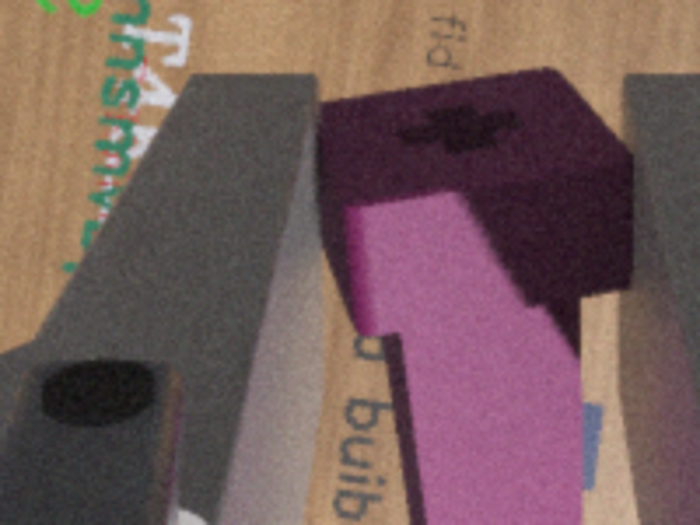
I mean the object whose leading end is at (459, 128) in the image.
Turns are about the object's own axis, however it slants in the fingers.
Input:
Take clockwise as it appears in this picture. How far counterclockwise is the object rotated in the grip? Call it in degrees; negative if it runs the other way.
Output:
13

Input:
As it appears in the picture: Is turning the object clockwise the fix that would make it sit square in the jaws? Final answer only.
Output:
Yes

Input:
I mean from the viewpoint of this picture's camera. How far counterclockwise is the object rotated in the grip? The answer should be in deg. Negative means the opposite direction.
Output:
13
